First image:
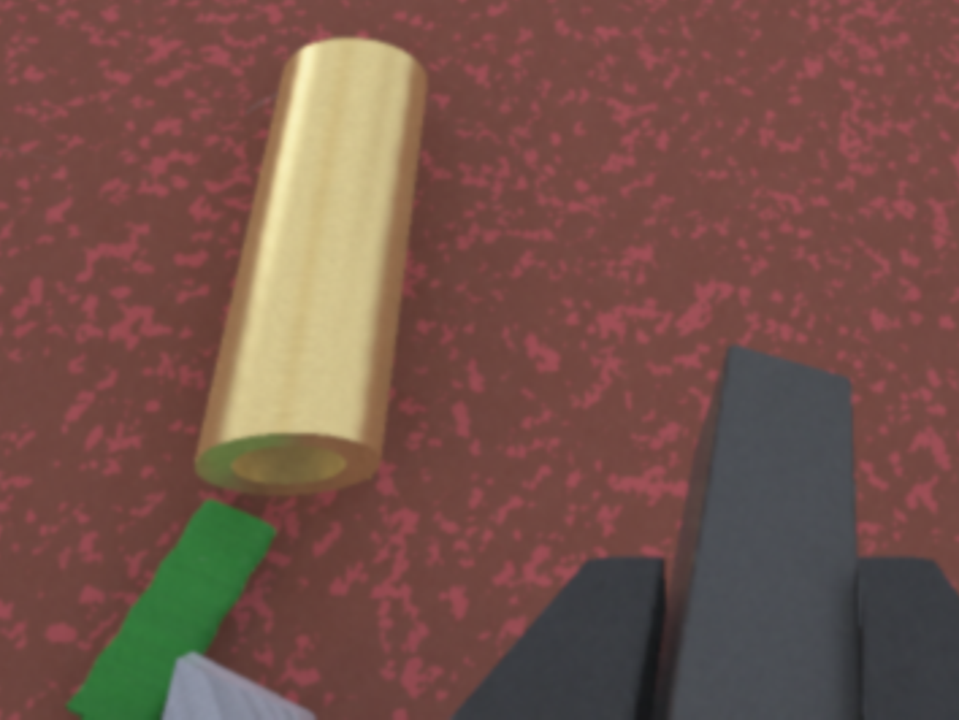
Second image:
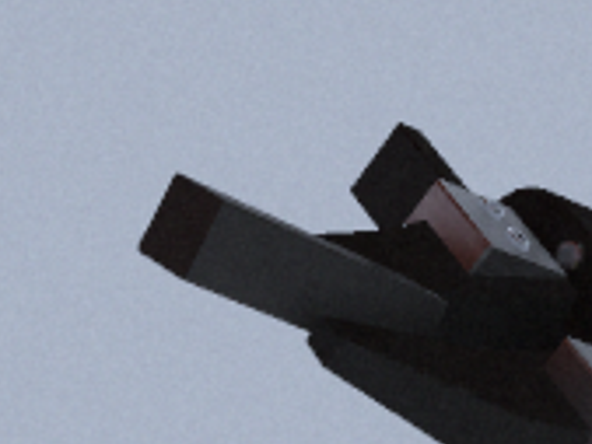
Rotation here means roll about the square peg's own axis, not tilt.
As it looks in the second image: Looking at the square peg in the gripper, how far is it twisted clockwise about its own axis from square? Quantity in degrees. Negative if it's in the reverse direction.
-17
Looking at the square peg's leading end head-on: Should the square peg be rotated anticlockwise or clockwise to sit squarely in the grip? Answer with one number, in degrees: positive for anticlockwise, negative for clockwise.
-17
